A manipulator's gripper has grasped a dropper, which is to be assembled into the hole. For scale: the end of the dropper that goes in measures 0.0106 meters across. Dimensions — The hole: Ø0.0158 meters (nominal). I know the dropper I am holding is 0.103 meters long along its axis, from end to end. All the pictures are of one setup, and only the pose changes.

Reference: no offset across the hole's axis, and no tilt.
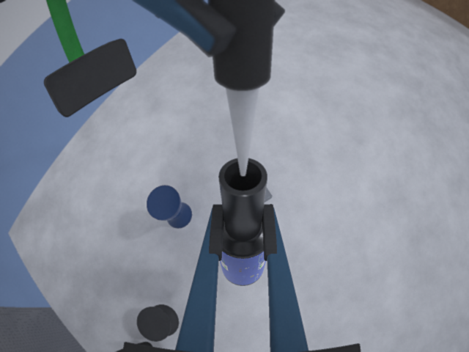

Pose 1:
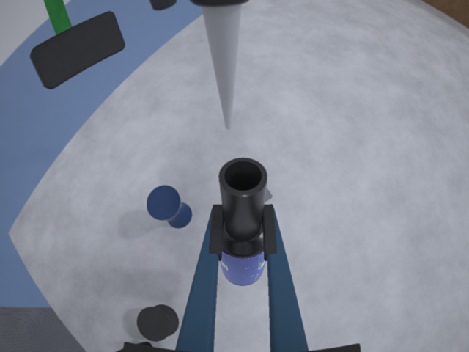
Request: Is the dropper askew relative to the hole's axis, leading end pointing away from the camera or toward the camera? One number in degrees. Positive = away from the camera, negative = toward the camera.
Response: 0

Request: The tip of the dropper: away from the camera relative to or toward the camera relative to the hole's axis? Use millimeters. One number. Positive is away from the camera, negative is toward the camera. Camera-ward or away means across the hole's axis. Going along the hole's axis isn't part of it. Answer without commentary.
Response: +3.9
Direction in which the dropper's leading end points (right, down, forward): [0.03, 0.61, 0.79]

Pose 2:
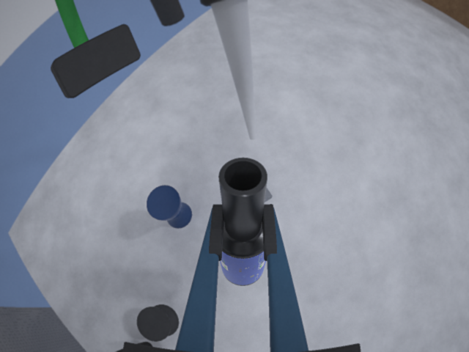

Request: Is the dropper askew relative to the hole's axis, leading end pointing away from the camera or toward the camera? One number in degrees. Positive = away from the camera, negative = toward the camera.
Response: -18

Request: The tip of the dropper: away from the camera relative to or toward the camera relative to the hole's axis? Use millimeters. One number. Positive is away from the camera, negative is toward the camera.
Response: -2.4
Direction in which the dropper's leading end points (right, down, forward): [0.17, 0.81, 0.55]

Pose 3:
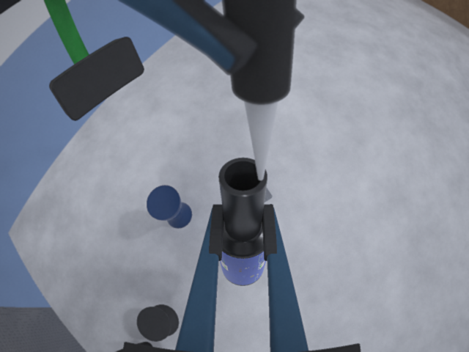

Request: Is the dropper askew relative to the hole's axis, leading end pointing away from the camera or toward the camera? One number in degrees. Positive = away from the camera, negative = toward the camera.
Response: +4

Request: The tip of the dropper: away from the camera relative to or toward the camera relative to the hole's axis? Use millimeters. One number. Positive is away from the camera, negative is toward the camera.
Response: -1.3
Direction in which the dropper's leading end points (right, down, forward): [0.08, 0.55, 0.83]

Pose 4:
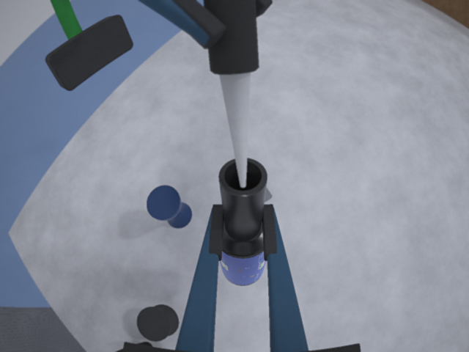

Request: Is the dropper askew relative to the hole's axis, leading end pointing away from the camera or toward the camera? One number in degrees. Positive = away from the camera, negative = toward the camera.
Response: -21

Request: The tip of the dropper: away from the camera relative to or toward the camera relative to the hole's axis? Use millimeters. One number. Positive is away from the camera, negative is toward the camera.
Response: -5.8
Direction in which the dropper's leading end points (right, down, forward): [0.07, 0.85, 0.53]

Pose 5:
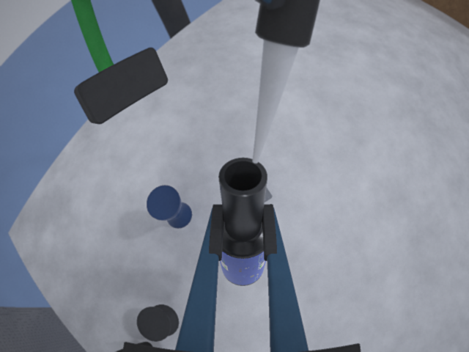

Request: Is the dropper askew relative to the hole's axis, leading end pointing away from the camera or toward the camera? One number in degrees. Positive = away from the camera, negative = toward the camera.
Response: -12

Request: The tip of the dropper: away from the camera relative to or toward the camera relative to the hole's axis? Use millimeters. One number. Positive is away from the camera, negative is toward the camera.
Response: -2.3
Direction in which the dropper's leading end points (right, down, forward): [-0.13, 0.74, 0.66]

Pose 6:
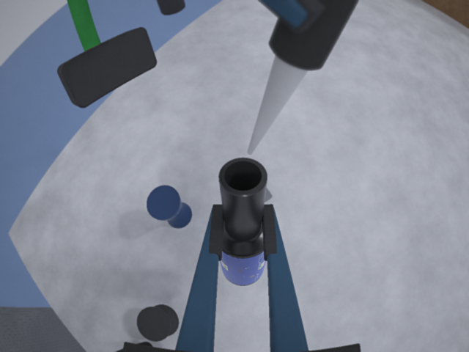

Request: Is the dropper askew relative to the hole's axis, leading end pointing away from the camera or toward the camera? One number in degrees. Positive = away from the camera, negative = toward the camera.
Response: +4

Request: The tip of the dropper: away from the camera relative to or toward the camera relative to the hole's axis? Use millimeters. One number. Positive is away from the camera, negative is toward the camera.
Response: +3.4
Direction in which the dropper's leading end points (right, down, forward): [-0.23, 0.52, 0.82]

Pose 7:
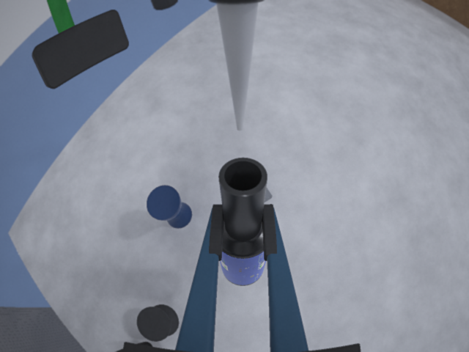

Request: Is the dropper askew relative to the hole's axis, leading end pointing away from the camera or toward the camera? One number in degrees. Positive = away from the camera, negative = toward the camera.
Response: 0

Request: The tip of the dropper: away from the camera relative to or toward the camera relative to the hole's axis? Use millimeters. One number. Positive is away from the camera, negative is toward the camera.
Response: +2.1
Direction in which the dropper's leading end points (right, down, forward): [0.03, 0.61, 0.79]
